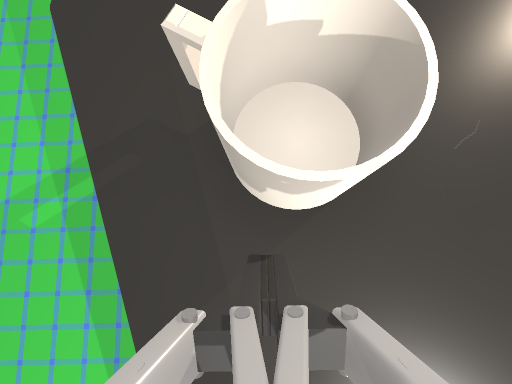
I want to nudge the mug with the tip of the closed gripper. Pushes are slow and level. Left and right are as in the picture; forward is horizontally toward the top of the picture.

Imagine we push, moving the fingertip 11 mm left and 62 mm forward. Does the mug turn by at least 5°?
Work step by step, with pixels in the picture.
The push goes from [267, 269] to [243, 129].
In the picture, it goes mostly up.
The center of mass is at [291, 115]. Projected to the push's height, it's at [295, 96].
The push's line passes left of the center of mass.
Pushing up, left of the center of mass, turns it clockwise.
Answer: Yes
